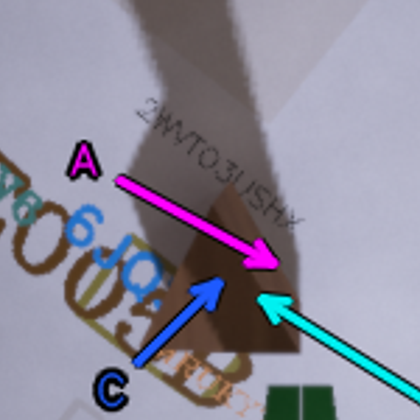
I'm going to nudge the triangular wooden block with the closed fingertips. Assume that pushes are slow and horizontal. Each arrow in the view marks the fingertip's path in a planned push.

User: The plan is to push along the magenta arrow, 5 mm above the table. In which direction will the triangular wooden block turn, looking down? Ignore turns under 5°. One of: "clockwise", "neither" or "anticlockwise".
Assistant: clockwise
